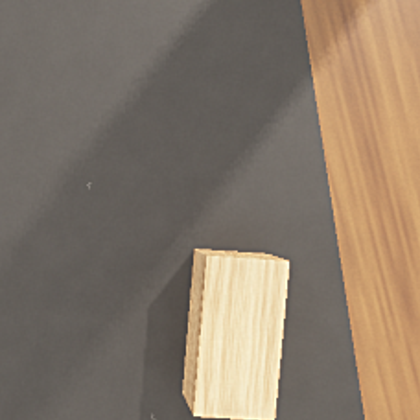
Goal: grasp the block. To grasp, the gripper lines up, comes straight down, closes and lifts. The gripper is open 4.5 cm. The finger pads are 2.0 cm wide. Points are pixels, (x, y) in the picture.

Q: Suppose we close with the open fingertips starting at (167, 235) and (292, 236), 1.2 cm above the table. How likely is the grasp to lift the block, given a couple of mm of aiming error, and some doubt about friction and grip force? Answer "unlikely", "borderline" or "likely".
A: borderline
